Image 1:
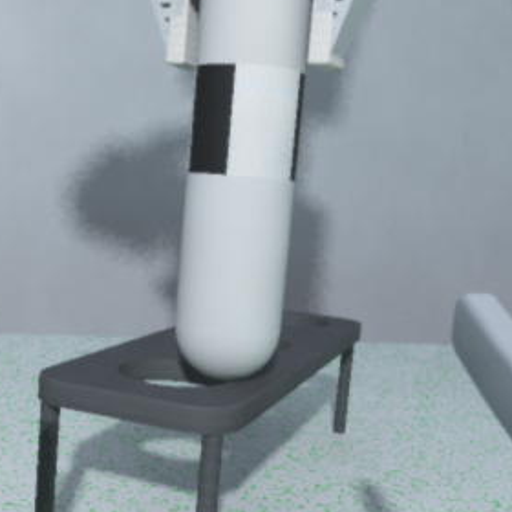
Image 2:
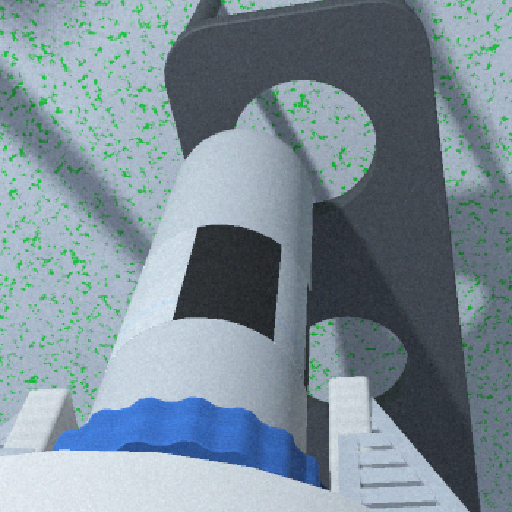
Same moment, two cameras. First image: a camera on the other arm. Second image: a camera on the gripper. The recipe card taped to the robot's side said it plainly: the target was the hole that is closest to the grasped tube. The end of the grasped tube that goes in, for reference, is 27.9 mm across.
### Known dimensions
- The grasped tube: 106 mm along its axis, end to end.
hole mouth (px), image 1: [175, 371]
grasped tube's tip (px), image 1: [223, 377]
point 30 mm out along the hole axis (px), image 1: [184, 260]
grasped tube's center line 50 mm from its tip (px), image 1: [239, 187]
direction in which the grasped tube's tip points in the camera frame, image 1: [-0.08, 0.99, 0.13]
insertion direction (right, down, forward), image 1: [-0.08, 0.99, 0.13]
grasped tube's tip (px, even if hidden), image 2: [249, 170]
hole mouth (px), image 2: [304, 150]
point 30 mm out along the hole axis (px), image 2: [301, 213]
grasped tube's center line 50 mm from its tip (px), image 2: [226, 291]
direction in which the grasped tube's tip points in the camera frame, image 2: [-0.04, -0.47, 0.88]
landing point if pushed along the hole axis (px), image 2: [249, 170]
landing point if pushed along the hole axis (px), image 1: [223, 377]
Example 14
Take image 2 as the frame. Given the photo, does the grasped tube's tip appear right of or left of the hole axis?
left
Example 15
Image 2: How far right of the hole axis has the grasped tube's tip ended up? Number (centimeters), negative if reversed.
-1.1
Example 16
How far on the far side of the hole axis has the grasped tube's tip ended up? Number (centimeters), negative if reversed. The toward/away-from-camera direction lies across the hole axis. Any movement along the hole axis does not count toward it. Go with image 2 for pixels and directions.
0.6
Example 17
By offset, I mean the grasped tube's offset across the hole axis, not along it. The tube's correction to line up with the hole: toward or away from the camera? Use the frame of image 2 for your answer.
Toward
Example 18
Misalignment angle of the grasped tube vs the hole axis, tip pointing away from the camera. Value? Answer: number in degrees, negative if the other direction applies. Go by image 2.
0
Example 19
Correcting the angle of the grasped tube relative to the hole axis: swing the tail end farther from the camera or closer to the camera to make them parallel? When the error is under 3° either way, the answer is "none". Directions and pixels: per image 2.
none
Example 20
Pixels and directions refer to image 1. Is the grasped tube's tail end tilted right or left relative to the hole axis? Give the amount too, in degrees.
0°
